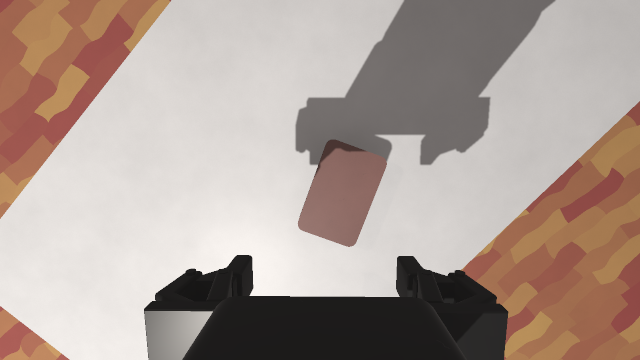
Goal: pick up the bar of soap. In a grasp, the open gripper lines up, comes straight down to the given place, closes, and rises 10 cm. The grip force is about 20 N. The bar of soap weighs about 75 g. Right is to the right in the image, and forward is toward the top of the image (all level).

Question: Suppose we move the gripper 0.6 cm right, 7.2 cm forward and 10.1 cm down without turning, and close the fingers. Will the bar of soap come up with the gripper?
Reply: No
